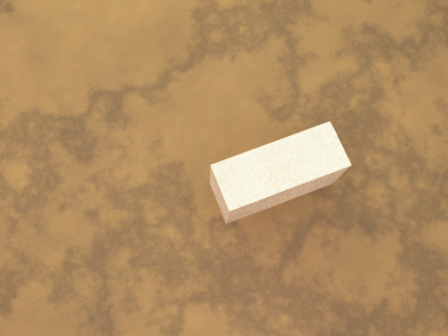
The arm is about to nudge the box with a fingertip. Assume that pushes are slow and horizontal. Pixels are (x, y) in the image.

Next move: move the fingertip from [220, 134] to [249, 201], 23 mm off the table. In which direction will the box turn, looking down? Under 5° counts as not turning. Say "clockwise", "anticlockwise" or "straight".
anticlockwise
